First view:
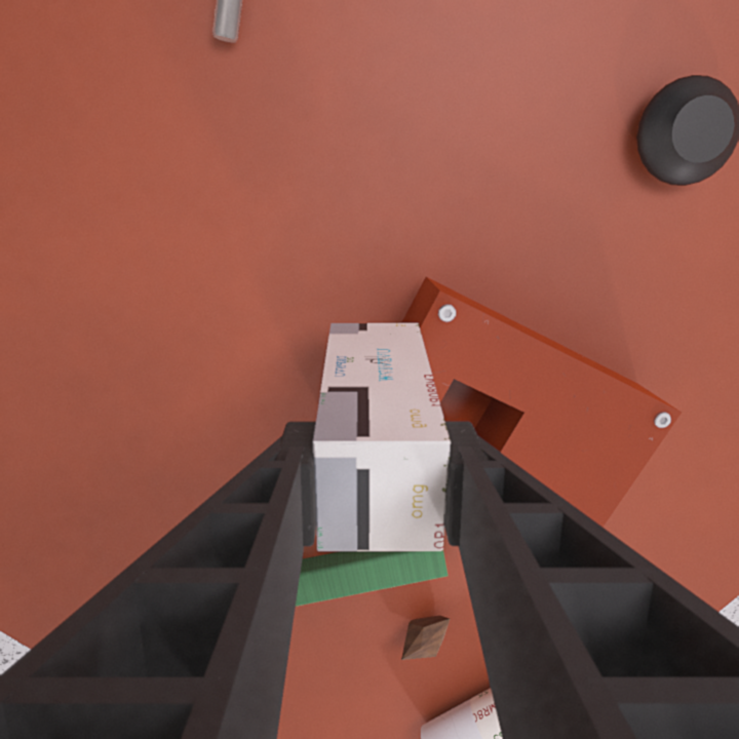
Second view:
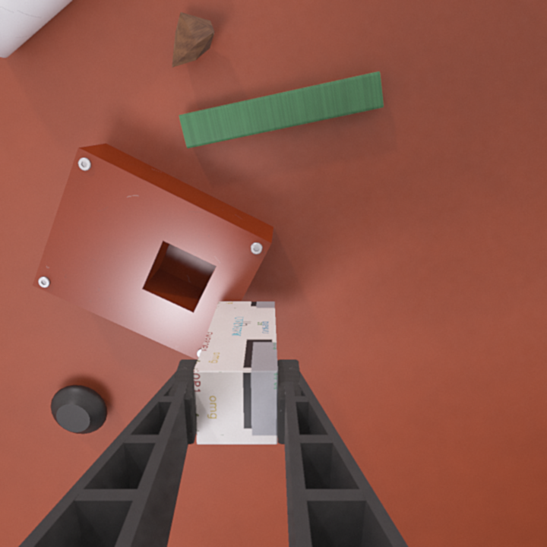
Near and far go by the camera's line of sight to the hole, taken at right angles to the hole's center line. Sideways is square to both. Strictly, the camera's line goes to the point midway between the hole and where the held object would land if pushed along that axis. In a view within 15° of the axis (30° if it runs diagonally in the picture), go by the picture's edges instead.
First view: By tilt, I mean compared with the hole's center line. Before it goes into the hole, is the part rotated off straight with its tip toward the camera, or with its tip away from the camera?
It's rotated with its tip toward the camera.
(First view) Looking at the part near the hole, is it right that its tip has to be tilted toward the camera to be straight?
No
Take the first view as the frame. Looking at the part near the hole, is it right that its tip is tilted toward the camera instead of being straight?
Yes
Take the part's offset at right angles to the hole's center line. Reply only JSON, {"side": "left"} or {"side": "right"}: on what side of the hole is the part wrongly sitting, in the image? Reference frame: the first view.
{"side": "left"}
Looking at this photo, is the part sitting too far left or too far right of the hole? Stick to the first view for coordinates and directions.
It's sitting too far left.
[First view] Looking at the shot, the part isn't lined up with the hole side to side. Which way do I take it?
Right
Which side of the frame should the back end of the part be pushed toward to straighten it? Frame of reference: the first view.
Right
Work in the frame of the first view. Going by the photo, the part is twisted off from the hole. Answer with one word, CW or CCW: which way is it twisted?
CCW
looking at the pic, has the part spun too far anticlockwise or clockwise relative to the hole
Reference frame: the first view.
anticlockwise
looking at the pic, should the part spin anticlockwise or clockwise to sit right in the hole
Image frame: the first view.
clockwise
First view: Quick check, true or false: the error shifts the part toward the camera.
True
